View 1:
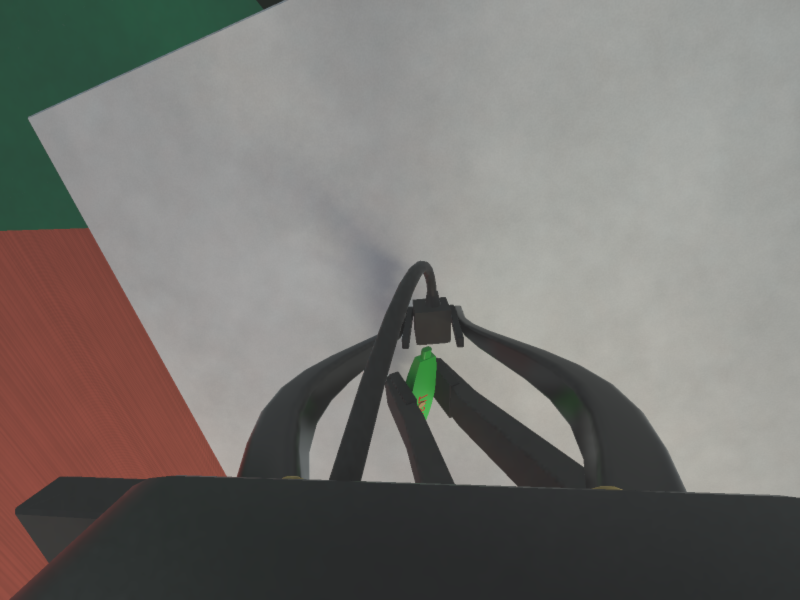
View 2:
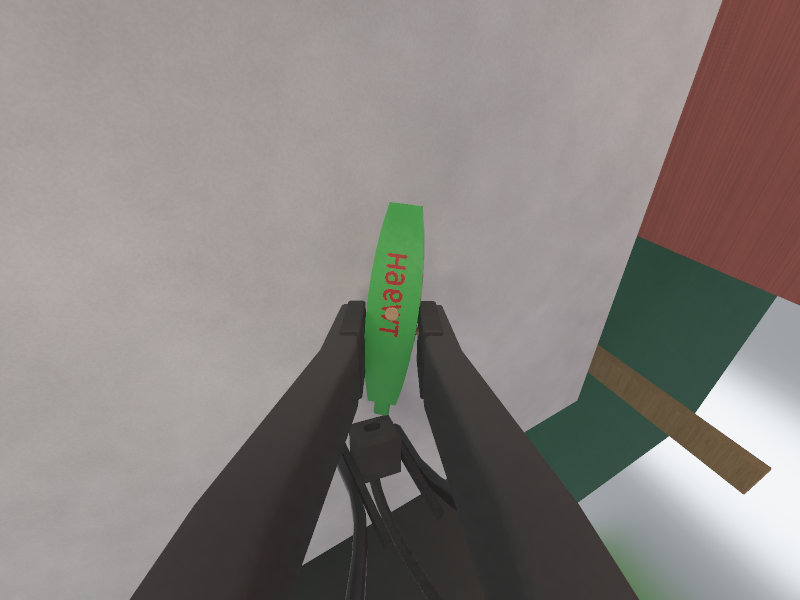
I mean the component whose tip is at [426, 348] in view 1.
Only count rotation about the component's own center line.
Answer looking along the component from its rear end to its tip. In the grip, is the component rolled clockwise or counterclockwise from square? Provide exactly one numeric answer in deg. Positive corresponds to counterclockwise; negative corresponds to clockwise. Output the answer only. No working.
-8
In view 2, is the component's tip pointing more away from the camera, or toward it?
away
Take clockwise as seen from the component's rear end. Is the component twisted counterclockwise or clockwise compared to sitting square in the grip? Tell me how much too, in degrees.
8° clockwise
